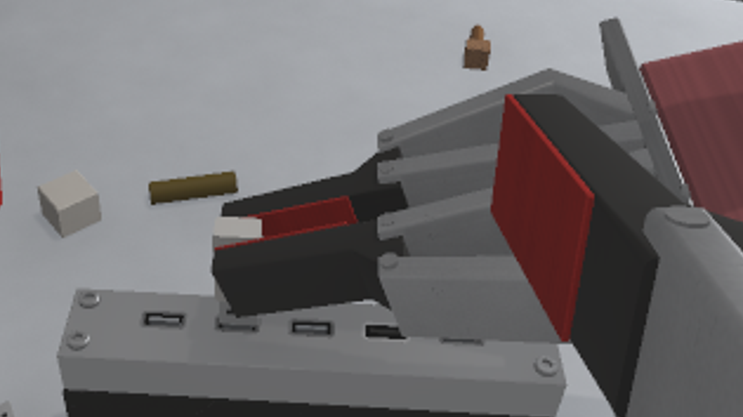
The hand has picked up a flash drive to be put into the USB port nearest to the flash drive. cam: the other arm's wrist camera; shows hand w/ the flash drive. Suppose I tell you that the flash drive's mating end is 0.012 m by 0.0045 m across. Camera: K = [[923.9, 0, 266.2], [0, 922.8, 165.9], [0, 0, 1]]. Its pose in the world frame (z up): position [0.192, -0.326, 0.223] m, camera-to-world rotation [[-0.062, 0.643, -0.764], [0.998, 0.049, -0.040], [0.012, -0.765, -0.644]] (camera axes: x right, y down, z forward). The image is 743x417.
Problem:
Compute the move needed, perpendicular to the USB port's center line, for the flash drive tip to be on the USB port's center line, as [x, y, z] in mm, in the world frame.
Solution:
[0.1, -0.7, 0.0]

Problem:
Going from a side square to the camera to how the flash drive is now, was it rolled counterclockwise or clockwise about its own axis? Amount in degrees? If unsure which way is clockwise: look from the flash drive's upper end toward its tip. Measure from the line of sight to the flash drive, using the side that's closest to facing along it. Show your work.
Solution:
Across its tip, its midline runs from (220, 318) to (258, 321)
Square to the camera, that would run from (220, 320) to (258, 319)
So it's rolled about 7° clockwise
So: clockwise, 7°

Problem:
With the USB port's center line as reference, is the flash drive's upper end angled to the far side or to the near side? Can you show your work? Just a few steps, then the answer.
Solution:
If it were straight, the flash drive would be seen about 40° from end-on
It's seen about 43° from end-on
Its upper end leans 43 - 40 = 3° to the far side, so its tip points to the near side
So: far side

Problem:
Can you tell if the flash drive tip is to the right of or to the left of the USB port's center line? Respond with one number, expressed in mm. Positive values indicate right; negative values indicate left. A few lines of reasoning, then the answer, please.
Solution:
Tip at (239, 320), USB port at (237, 323)
Gap along the axis ≈ 1.8 mm
Pushed straight in, it lands at (239, 323)
Its miss has a component of 2.1 px right
Scale that way ≈ 3.16 px/mm
Offset = 2.1 / 3.16 = 0.7 mm
So: 0.7

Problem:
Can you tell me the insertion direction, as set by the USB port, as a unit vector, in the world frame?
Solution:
[0.00, 0.00, -1.00]

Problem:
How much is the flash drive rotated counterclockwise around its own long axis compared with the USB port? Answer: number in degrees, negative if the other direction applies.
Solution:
-1

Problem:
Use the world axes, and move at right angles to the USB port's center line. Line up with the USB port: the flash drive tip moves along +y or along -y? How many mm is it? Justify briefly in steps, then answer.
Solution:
Move right ≈ -0.7 mm, along [-0.09, 1.00, 0.00]
Move to the far side ≈ 0.0 mm, along [-1.00, -0.09, 0.00]
y: -0.7 × 1.0 + 0.0 × -0.09 = -0.7 mm
So: -y, 0.7 mm

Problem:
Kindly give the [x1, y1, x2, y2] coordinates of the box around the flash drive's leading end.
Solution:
[219, 313, 259, 326]

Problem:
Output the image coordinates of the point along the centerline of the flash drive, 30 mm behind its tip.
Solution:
(237, 249)

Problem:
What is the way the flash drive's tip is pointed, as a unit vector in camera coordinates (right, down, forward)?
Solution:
[0.00, 0.79, 0.61]

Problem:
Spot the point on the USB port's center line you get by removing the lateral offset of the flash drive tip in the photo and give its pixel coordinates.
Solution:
(237, 320)
